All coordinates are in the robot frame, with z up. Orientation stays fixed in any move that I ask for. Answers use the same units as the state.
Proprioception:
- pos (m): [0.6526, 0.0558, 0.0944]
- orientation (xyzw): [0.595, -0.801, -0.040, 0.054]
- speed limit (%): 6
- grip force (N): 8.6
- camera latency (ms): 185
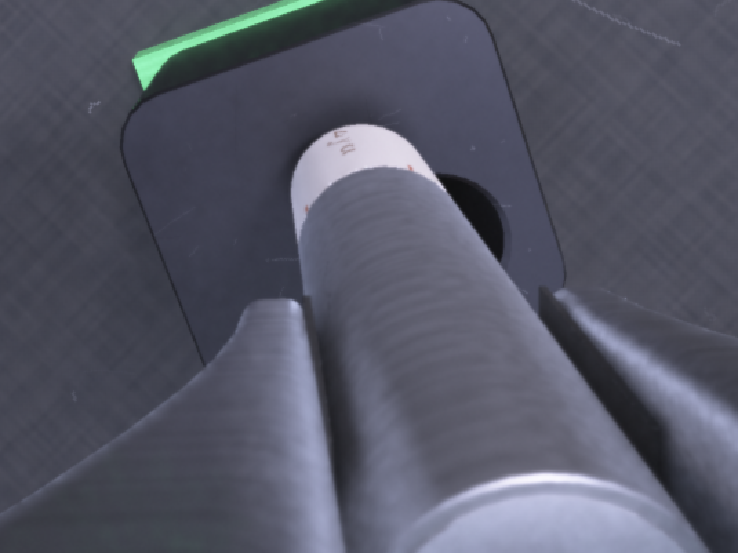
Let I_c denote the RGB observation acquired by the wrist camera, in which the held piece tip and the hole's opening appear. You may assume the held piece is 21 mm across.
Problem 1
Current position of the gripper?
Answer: [0.6526, 0.0558, 0.0944]
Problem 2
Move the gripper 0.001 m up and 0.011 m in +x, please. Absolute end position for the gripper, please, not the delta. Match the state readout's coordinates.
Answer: [0.6636, 0.0558, 0.0954]
